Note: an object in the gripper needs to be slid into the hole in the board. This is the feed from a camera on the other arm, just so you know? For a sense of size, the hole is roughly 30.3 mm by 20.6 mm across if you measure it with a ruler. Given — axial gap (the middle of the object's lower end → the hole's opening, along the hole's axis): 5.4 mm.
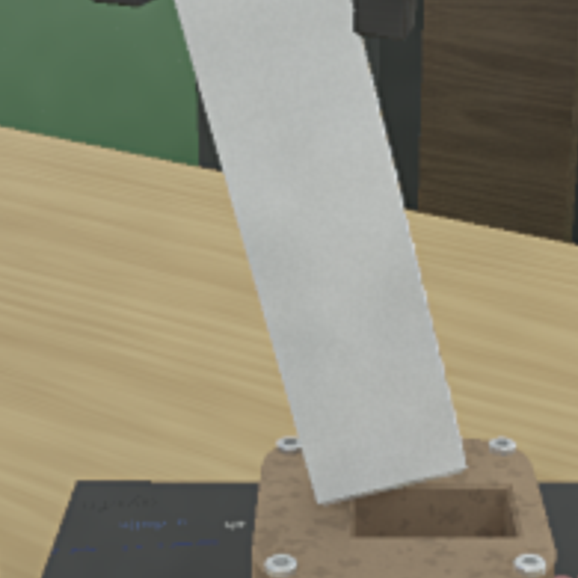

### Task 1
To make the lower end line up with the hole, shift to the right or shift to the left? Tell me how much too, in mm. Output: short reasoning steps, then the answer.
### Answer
Lower end at (392, 474), hole at (433, 509)
Gap along the axis ≈ 5.4 mm
Pushed straight in, it lands at (392, 499)
Its miss has a component of 42.0 px to the left
Scale that way ≈ 5.2 px/mm
Offset = 42.0 / 5.2 = 8.1 mm
Final answer: 8.1 mm right

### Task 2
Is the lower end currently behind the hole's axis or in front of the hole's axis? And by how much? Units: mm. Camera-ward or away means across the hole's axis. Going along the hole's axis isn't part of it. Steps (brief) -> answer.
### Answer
Lower end at (392, 474), hole at (433, 509)
Gap along the axis ≈ 5.4 mm
Pushed straight in, it lands at (392, 499)
Its miss has a component of 9.0 px away from the viewer
Scale that way ≈ 2.43 px/mm
Offset = 9.0 / 2.43 = 3.7 mm
Final answer: 3.7 mm behind

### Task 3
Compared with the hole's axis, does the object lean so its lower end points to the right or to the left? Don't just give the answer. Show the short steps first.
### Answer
Lower end at (392, 474)
50 mm back along its center line: (326, 222)
If it were straight, that would be at (398, 222)
The difference has a component of 73.4 px to the left
At about 5.58 px/mm, that's 73.4 / 5.58 = 13.2 mm
Its top leans asin(13.2 / 50) = 15° that way, so its lower end points to the right
Final answer: right

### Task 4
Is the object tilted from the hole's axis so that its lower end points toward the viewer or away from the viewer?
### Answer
toward

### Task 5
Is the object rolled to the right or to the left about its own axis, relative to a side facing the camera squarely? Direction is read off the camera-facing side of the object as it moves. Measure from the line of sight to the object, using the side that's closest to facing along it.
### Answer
left
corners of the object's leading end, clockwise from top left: (327, 475), (456, 444), (461, 472), (325, 505)
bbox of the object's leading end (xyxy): [325, 444, 461, 505]
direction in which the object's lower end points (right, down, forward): [0.23, 0.92, 0.31]
